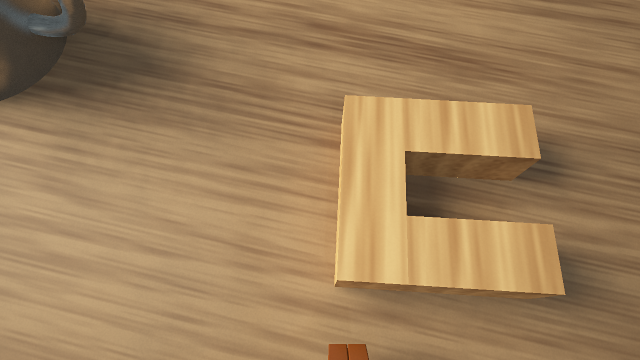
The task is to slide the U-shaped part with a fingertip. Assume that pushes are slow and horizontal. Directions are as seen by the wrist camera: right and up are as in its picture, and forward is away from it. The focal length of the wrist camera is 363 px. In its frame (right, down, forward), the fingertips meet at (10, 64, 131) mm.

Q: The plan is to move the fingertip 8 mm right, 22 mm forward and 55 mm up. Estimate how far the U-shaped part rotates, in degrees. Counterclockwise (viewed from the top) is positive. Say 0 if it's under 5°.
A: -21

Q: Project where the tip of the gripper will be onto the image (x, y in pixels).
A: (360, 201)

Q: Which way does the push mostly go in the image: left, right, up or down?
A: up

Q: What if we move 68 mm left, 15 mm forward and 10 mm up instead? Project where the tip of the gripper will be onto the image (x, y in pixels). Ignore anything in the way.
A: (175, 313)

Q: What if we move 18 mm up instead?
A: (346, 306)

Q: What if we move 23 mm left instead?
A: (281, 357)

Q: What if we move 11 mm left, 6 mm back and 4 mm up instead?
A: (315, 355)
